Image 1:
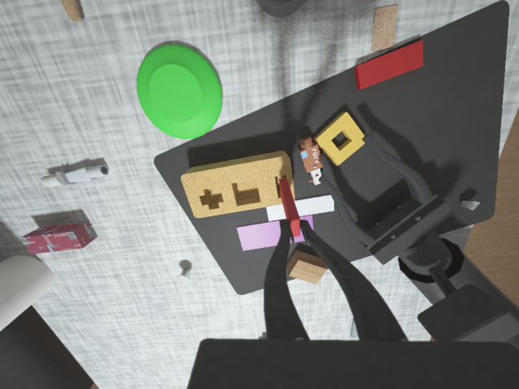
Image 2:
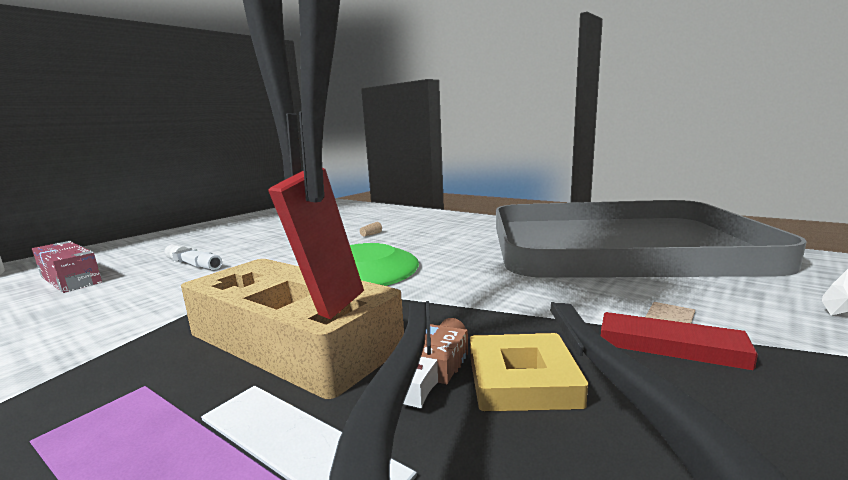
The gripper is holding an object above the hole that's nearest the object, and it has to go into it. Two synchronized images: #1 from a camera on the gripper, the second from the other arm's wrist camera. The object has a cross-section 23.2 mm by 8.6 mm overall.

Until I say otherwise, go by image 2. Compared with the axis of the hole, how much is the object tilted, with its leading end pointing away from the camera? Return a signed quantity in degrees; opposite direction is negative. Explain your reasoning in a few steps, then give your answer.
If it were straight, the object would be seen about 67° from end-on
It's seen about 56° from end-on
Its rear end leans 67 - 56 = 11° toward the camera, so its leading end points away from the camera
Answer: 11

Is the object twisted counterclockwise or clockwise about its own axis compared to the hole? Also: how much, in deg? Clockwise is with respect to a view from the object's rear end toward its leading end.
clockwise, 3°

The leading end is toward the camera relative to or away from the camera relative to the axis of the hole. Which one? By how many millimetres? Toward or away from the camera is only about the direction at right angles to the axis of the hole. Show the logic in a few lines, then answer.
Image 2: leading end at (342, 303), hole at (338, 310)
Image 1: leading end at (283, 186), hole at (281, 186)
Let g be the gap along the axis, d the offset away from image 2's camera, and s the offset to the right in image 2
s ≈ 2.2 mm
In image 2 it looks 2.9 mm out along the axis: 0.91 g + 0.4 d = 2.9
In image 1 it looks -0.2 mm out along the axis: 0.37 g - 0.72 d - 0.59 s = -0.2
Solving: g = 3.1 mm, d = 0.1 mm
Answer: away, 0.1 mm

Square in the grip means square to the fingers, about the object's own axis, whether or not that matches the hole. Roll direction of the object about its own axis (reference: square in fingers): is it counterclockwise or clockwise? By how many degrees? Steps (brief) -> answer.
Across its leading end, its midline runs from (326, 317) to (357, 290)
Square in the fingers, that would run from (324, 316) to (359, 291)
So it's rolled about 7° counterclockwise
Answer: counterclockwise, 7°
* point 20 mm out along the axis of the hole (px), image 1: (284, 193)
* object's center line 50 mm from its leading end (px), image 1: (292, 217)
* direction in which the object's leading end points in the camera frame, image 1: [-0.07, -0.62, 0.78]
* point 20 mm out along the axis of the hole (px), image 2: (333, 271)
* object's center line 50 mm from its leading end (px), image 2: (308, 210)
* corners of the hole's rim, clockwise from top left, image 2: (307, 318), (349, 297), (367, 302), (326, 324)
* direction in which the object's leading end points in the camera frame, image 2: [0.20, 0.85, 0.49]
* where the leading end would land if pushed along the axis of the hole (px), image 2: (343, 309)
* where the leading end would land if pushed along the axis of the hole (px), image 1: (282, 185)
